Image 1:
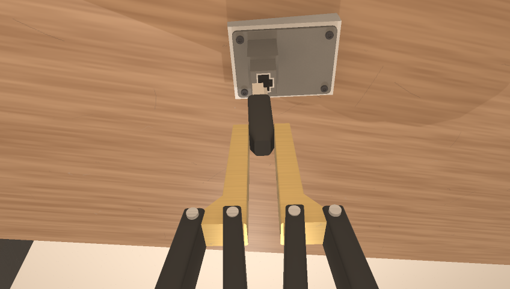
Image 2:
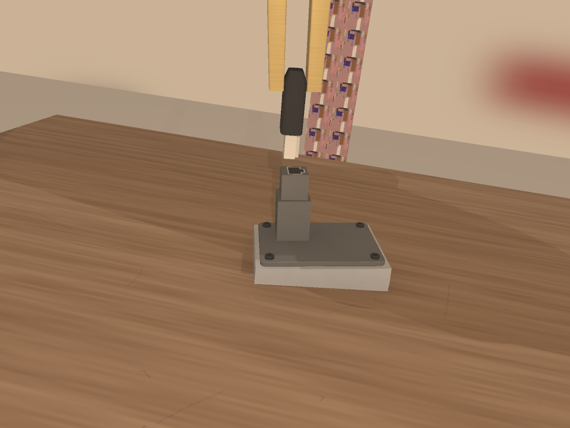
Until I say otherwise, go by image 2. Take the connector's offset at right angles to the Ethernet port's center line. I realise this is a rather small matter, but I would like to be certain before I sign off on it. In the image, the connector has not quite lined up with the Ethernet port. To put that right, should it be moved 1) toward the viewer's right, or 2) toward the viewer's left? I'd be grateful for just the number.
1

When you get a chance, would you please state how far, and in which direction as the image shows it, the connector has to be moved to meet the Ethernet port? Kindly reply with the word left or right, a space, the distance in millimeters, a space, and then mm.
right 3.8 mm

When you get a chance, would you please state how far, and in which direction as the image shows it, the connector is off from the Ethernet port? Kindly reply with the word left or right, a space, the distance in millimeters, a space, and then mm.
left 3.8 mm

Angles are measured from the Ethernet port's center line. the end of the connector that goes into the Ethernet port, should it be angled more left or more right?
right

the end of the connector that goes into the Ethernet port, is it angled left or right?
left

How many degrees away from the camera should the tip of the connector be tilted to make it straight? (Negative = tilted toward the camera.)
-2°

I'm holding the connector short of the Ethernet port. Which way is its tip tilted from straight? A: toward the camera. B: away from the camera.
B
